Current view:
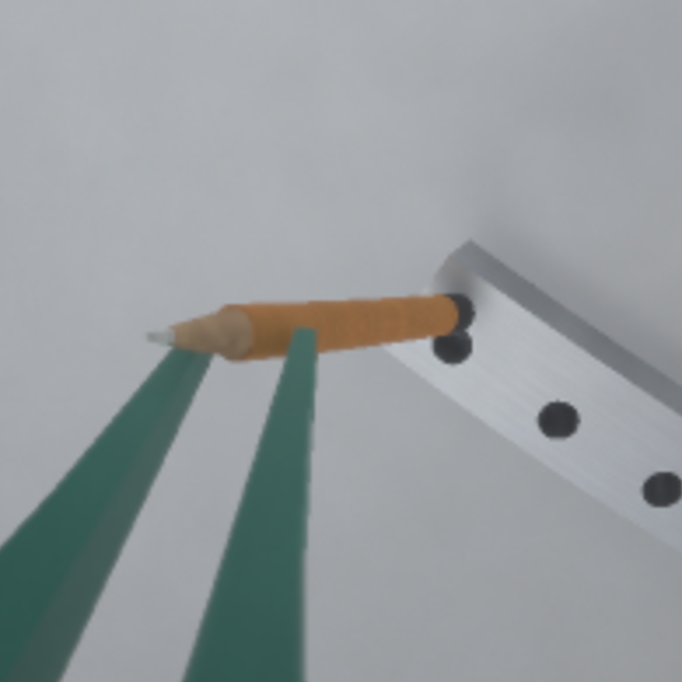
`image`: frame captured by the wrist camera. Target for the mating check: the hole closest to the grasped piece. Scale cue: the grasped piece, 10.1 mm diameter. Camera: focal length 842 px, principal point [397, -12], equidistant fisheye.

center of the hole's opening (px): [451, 345]
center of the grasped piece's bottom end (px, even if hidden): [458, 312]
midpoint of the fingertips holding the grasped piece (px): [256, 337]
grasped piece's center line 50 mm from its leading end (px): [338, 325]
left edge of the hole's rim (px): [431, 343]
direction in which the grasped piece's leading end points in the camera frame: [0.53, 0.27, 0.81]
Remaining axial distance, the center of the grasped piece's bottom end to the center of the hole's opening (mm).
Unclear at this size: probably 0 to 11 mm. A closer look would settle it.
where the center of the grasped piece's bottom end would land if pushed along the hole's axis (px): [459, 311]
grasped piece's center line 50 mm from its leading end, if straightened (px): [403, 371]
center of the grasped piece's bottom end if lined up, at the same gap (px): [450, 346]
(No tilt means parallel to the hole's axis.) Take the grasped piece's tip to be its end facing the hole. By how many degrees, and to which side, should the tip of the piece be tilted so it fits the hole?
16.1° to the left
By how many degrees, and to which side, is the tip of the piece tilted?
16.1° to the right
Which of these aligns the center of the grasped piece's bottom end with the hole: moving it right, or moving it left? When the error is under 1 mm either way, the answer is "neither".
left
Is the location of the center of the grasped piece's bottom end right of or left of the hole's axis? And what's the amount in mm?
right, 1.9 mm
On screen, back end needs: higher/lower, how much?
Lower, 8.7°
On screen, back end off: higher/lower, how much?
Higher, 8.7°
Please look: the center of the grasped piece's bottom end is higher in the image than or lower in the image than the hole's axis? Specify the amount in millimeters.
higher, 8.9 mm
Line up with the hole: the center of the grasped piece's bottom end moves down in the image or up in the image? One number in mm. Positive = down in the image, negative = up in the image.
8.9
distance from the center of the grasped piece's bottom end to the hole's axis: 9.1 mm
